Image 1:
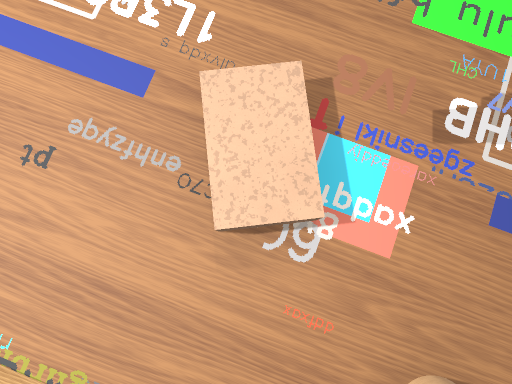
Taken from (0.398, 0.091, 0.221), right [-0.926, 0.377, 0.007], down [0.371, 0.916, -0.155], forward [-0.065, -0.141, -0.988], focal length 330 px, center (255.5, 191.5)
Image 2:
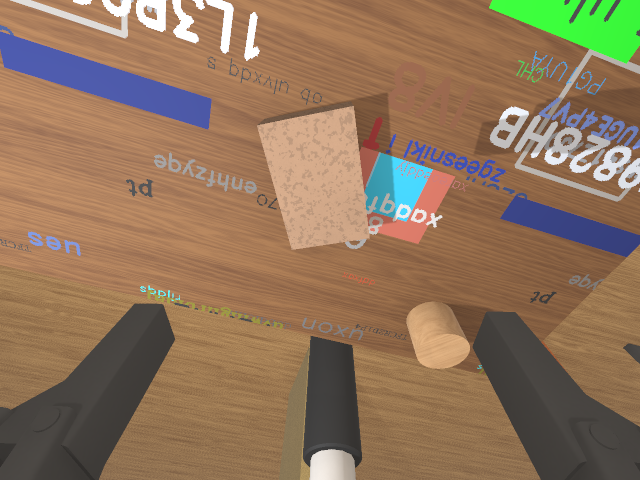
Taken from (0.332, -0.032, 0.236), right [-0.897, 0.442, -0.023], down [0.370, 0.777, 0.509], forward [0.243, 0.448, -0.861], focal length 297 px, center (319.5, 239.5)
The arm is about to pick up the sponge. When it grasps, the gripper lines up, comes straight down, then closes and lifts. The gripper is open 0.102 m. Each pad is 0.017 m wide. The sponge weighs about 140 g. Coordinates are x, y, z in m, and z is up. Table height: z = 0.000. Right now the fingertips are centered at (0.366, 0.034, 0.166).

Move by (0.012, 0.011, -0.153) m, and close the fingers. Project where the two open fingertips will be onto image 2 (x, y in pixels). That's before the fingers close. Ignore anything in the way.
(254, 193) and (382, 195)

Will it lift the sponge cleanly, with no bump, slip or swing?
Yes

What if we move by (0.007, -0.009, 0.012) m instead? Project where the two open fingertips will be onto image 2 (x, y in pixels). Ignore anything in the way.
(112, 341) and (467, 350)

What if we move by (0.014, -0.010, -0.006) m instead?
(126, 303) and (422, 310)

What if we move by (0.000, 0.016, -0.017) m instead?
(214, 317) and (468, 323)
